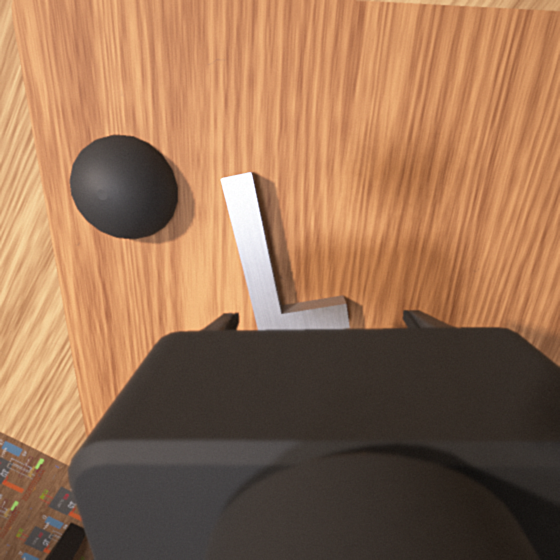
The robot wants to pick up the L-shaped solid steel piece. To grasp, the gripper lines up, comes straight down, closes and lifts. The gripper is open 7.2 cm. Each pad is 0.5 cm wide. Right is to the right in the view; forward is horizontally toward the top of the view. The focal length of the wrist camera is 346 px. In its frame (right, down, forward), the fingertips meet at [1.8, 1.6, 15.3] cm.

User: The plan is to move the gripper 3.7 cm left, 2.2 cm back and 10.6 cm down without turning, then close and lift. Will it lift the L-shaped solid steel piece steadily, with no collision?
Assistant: Yes
